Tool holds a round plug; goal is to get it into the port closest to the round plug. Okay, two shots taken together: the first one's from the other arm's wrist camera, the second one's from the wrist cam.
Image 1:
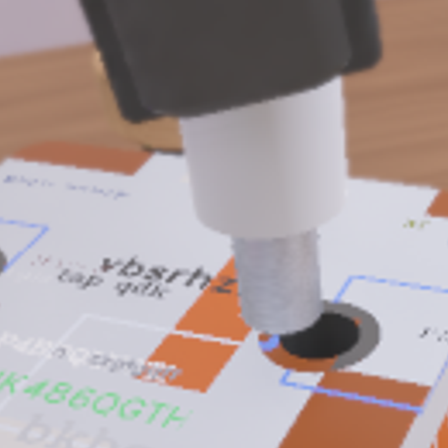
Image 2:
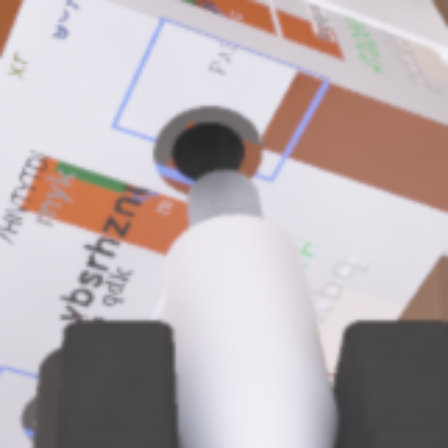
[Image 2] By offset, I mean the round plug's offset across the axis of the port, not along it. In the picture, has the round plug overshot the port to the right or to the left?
It has overshot to the right.
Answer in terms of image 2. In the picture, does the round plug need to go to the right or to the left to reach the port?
It needs to go to the left.
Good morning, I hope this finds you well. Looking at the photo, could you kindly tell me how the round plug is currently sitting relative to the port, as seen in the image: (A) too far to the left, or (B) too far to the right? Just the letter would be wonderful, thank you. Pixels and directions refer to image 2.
B
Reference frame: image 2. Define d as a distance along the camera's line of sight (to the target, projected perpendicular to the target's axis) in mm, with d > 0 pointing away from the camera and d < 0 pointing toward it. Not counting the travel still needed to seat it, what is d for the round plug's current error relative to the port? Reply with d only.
3.8
